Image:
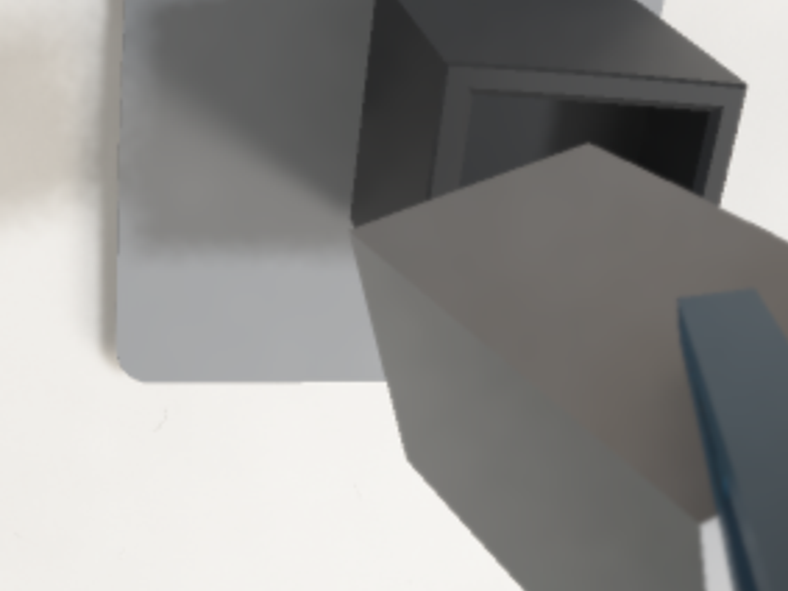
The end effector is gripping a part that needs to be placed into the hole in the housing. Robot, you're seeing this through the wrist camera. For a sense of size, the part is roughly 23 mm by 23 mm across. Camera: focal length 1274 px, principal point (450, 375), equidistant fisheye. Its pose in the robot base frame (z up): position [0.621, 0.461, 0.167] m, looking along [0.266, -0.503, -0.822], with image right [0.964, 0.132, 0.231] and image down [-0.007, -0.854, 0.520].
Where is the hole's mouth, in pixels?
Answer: (576, 222)
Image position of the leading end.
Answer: (496, 303)
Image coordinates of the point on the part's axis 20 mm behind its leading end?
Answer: (616, 396)
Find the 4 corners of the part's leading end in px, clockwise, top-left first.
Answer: (348, 230), (588, 143), (621, 366), (406, 460)
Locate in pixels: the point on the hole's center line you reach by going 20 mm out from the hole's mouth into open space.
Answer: (644, 313)
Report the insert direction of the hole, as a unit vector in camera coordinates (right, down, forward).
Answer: [-0.23, -0.52, 0.82]
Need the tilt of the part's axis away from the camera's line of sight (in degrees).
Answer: 35
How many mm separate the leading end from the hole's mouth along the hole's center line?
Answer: 20.5 mm
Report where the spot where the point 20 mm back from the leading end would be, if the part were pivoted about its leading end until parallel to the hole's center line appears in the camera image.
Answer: (565, 430)
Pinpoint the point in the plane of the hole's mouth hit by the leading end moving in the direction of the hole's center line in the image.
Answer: (443, 208)
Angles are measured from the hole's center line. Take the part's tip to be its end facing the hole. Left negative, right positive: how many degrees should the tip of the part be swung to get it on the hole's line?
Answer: 12°
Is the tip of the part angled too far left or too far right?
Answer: Too far left
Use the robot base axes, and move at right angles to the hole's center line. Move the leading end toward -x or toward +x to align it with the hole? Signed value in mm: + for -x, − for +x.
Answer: -14.7
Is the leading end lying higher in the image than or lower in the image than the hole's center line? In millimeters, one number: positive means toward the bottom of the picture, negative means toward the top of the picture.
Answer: -3.1
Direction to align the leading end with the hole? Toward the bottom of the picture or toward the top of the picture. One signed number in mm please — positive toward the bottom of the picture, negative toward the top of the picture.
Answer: 3.1
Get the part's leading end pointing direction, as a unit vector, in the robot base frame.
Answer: [-0.19, -0.13, -0.97]
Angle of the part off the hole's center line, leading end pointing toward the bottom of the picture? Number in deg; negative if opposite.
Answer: 6
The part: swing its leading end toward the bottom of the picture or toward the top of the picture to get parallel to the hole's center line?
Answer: Up
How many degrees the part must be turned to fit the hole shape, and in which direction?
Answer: 18° clockwise
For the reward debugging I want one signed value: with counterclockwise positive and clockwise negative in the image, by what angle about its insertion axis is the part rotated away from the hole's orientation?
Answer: 18°
